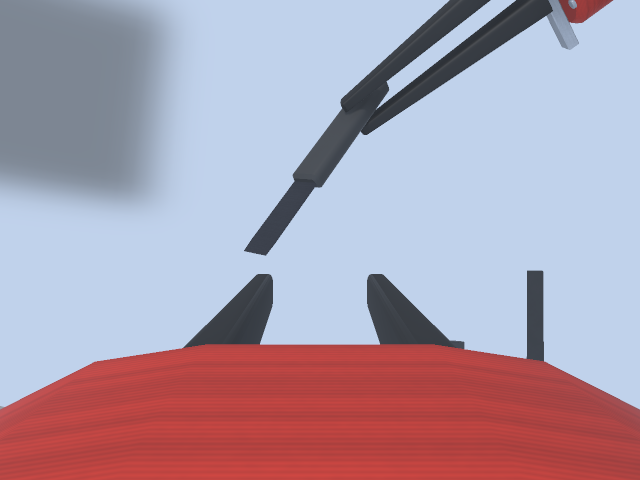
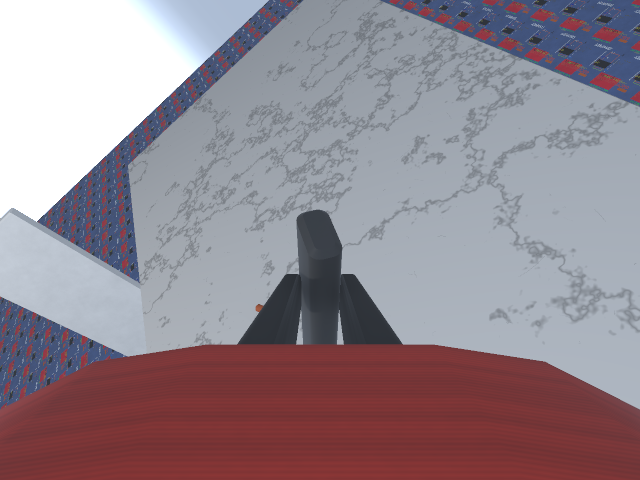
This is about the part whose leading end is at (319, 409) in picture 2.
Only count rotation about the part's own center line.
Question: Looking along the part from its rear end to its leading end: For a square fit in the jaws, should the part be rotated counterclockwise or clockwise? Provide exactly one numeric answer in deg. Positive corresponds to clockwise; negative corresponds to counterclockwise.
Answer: 17.0
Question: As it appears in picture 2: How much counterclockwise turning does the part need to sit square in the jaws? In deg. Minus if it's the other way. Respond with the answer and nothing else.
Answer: -17.0
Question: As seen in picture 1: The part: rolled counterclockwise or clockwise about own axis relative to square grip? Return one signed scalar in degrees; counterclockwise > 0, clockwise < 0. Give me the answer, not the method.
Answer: -17.0
